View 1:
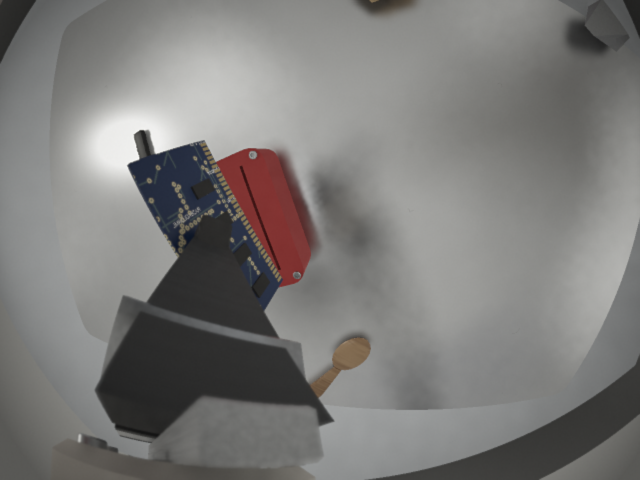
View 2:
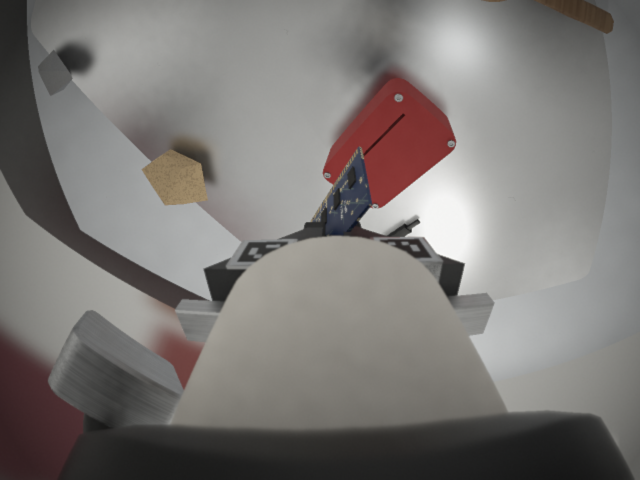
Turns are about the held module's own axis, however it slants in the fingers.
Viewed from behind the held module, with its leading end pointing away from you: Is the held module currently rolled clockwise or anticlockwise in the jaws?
clockwise

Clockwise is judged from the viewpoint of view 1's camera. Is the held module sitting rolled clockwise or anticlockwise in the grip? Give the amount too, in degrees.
clockwise, 27 deg

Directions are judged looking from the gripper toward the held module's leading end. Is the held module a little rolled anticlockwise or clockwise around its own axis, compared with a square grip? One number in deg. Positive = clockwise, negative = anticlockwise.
+27
